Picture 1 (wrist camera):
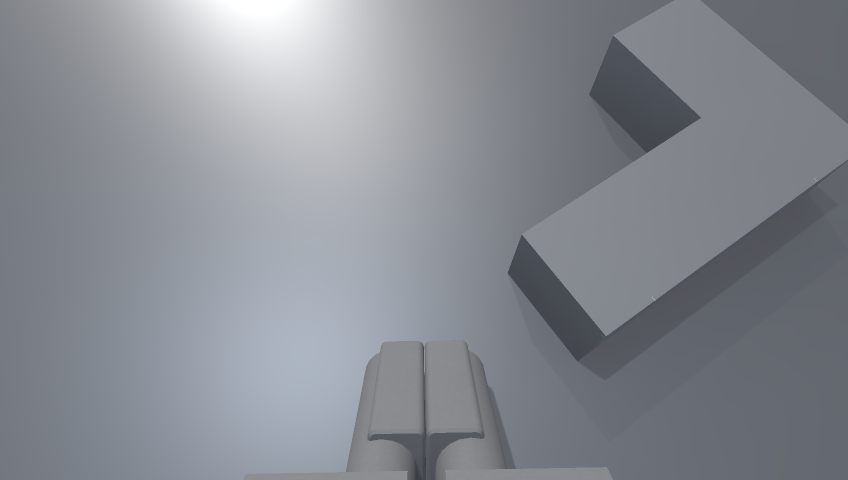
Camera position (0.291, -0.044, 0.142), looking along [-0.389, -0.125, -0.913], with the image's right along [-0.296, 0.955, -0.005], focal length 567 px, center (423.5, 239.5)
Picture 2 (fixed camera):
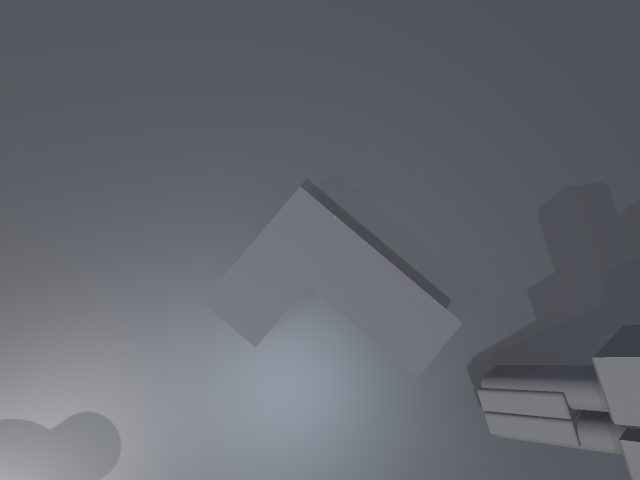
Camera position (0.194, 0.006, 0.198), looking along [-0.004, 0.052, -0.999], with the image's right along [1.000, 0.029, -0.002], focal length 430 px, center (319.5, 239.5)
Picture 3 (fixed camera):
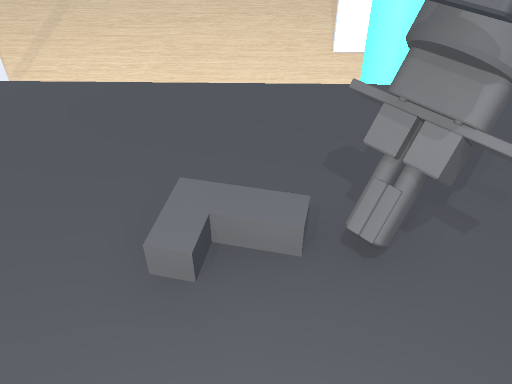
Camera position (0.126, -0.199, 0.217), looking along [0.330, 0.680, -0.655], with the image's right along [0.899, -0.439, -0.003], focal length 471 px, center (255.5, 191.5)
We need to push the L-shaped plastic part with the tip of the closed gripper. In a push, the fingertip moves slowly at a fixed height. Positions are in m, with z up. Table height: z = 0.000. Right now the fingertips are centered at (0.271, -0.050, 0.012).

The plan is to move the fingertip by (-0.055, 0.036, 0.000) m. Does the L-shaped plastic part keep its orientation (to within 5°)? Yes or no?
Yes
